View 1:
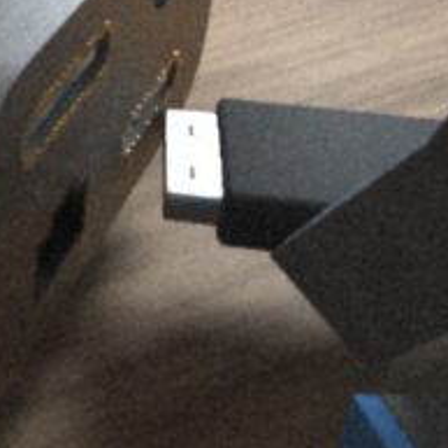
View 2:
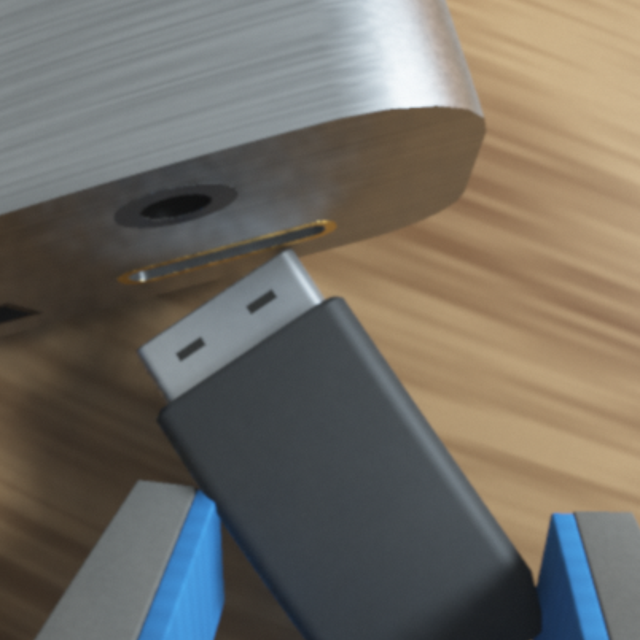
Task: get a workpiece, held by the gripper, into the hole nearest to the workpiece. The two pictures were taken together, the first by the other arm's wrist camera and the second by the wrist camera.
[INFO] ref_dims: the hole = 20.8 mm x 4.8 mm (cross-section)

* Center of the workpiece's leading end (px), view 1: [163, 161]
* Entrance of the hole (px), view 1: [152, 105]
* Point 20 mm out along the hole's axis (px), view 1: [304, 149]
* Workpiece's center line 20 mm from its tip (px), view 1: [320, 179]
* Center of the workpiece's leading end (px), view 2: [213, 301]
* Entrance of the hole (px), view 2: [226, 253]
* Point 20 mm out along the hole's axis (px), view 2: [273, 445]
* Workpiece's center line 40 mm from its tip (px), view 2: [421, 607]
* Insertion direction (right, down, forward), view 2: [-0.25, -0.95, 0.17]
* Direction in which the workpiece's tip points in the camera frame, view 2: [-0.56, -0.82, 0.14]
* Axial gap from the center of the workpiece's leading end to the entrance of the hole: 3.5 mm
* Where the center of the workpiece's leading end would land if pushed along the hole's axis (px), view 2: [206, 271]
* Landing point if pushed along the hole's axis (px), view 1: [139, 153]

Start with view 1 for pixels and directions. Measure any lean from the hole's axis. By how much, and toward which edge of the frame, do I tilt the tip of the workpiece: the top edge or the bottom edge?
11° toward the top edge

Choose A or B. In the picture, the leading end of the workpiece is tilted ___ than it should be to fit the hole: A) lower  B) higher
A

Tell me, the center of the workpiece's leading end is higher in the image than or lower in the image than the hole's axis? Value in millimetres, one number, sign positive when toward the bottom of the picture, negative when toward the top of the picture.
6.8

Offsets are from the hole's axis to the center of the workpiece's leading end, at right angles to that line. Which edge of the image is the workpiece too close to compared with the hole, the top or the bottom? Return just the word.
bottom

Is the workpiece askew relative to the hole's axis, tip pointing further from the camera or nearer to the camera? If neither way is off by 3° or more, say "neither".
Nearer

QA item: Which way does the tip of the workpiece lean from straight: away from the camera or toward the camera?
The tip leans 16° toward the camera.

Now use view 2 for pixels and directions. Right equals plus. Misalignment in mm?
-2.5 mm

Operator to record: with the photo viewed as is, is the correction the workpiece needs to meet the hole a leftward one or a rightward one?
Rightward
